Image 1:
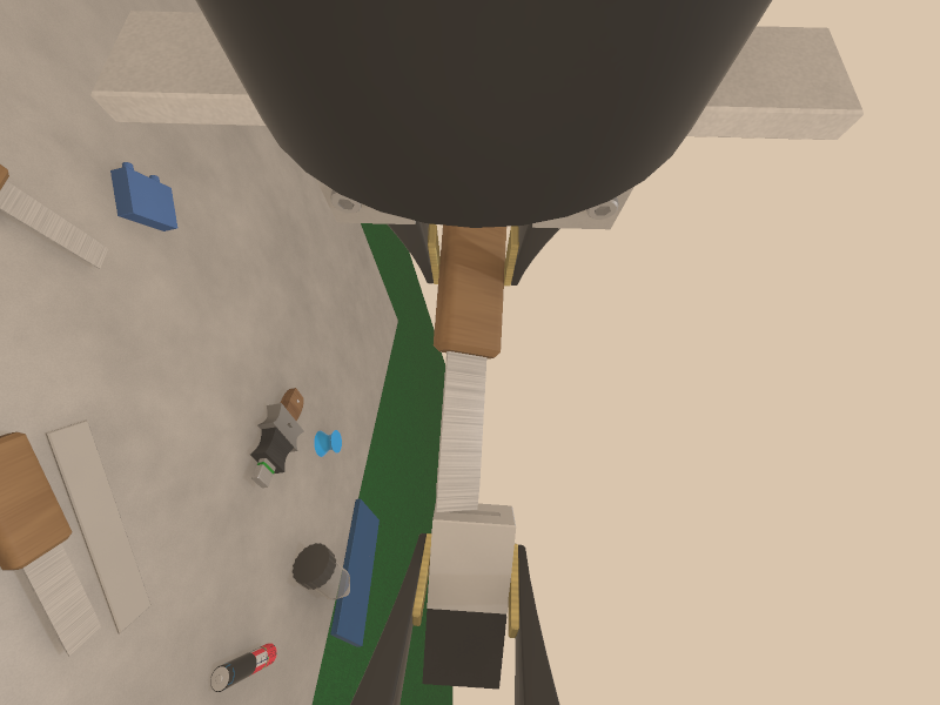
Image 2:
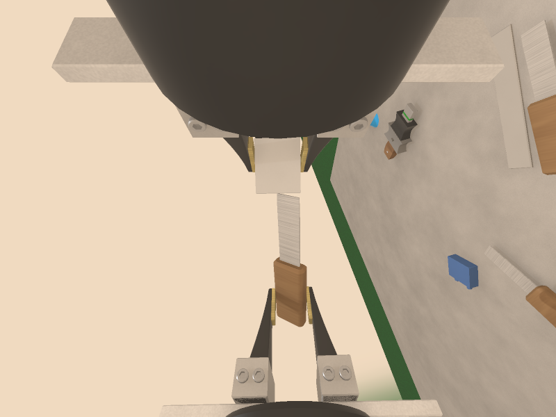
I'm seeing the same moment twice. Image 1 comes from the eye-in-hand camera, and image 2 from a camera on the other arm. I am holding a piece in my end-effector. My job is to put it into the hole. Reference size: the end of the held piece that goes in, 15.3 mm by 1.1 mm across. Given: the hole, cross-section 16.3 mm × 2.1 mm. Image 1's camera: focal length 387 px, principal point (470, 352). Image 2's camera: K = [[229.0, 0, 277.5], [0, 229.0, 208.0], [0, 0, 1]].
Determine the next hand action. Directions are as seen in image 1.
Tilt the piece's back end 20° closer to the camera, pivoting on its tip. Roll it 30° clockwise, as seen from its back end. Shift the piece 6 mm right and 2 mm farther from the camera. Then slide it straight in.
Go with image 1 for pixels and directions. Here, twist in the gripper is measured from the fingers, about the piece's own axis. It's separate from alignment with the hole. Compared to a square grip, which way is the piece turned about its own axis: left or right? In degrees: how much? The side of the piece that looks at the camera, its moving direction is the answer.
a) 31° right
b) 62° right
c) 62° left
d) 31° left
a
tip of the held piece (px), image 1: (457, 510)
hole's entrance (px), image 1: (474, 512)
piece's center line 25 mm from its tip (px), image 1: (462, 430)
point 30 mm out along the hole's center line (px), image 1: (481, 423)
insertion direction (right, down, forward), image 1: [-0.07, 0.98, 0.17]
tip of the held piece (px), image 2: (287, 195)
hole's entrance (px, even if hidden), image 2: (278, 193)
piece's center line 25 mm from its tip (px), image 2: (288, 231)
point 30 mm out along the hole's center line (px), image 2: (279, 242)
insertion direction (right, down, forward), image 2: [-0.02, -0.99, -0.11]
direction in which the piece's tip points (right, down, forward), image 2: [-0.04, -0.89, -0.44]
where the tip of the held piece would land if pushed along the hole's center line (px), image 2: (287, 193)
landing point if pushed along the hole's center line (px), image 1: (456, 515)
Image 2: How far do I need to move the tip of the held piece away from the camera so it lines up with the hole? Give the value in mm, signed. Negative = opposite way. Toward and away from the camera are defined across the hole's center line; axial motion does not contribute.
2
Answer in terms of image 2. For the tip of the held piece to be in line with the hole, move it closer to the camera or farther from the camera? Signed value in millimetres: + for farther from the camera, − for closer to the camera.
2
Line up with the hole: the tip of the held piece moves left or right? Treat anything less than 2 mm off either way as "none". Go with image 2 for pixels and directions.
left
